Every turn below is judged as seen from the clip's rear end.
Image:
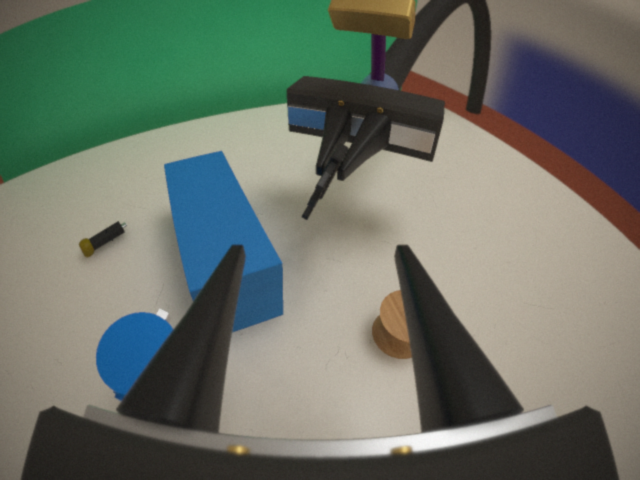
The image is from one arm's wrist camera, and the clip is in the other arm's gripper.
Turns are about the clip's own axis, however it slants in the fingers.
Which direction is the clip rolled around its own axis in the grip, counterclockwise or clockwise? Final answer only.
counterclockwise
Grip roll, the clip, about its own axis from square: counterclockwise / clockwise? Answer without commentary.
counterclockwise
